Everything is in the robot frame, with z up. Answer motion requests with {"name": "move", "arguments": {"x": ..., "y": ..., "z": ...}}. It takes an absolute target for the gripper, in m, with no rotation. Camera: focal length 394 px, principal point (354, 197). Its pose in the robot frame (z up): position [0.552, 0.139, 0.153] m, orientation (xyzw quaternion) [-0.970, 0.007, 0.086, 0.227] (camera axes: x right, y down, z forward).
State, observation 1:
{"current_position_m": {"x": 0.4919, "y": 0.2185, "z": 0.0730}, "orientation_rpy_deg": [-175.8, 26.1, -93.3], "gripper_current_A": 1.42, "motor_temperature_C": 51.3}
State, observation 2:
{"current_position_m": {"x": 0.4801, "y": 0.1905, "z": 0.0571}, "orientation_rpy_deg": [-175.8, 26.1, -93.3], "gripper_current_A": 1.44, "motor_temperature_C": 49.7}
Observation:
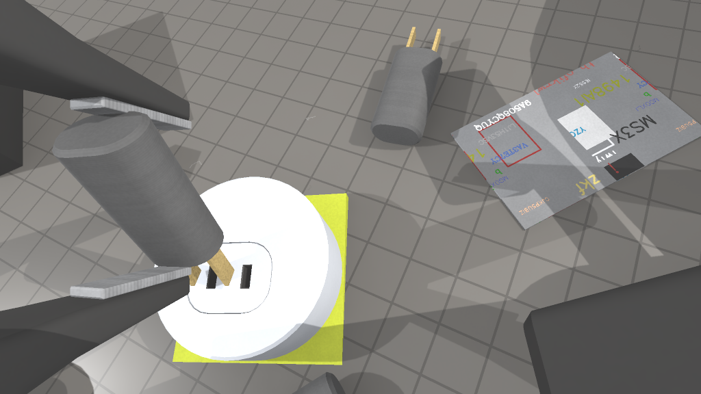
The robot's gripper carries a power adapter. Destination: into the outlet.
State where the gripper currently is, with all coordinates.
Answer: {"x": 0.4801, "y": 0.1905, "z": 0.0571}
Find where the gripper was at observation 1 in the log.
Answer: {"x": 0.4919, "y": 0.2185, "z": 0.0730}
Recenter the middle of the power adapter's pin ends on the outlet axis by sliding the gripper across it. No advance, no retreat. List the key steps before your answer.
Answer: Now at {"x": 0.4801, "y": 0.1905, "z": 0.0571}
Move by {"x": 0.0044, "y": 0.0010, "z": 0.0001}
x: 0.4801 + 0.0044 = 0.4845
y: 0.1905 + 0.0010 = 0.1915
z: 0.0571 + 0.0001 = 0.0572
Answer: {"name": "move", "arguments": {"x": 0.4845, "y": 0.1915, "z": 0.0572}}
